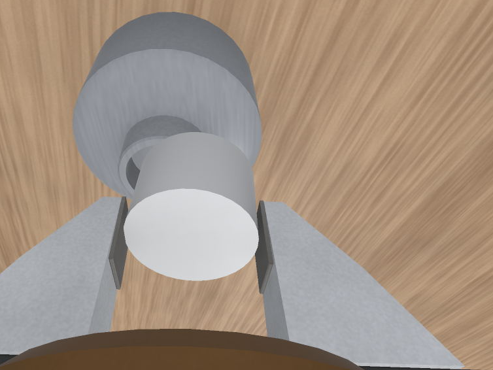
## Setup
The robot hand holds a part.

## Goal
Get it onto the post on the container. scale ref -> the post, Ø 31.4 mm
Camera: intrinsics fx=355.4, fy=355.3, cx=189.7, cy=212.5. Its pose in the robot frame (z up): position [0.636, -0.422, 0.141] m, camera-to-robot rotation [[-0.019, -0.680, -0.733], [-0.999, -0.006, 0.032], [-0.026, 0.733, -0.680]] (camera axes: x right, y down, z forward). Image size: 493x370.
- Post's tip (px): (163, 175)
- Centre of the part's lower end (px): (196, 181)
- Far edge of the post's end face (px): (163, 206)
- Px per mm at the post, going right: 3.0
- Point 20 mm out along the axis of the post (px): (158, 219)
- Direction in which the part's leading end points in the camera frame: [0.08, -0.69, 0.72]
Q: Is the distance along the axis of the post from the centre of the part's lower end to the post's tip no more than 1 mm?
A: No
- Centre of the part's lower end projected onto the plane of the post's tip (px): (196, 171)
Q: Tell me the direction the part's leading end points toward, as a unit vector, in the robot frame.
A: [-0.06, -0.05, -1.00]
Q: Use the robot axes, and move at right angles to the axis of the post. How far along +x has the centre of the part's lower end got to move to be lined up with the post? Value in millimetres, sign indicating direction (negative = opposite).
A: -2.1
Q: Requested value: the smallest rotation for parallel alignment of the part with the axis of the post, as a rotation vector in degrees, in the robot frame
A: [3, -4, 0]
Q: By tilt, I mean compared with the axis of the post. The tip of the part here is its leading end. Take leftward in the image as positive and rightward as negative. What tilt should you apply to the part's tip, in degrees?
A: 3°
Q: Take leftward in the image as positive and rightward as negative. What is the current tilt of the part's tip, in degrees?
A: -3°
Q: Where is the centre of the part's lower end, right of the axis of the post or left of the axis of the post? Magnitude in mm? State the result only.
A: Right, 10.9 mm
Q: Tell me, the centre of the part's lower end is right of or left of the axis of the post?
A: Right
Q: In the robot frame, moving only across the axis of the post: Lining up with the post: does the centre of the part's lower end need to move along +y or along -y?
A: +y
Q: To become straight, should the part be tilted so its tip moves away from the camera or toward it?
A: It should be tilted so its tip moves toward the camera.
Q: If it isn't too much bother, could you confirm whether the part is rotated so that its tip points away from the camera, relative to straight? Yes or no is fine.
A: Yes
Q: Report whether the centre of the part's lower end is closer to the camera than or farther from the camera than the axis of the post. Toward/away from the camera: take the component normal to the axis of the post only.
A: Closer
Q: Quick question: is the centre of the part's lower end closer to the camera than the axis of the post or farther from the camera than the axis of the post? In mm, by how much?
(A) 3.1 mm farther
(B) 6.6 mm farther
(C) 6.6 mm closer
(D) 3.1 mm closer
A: D
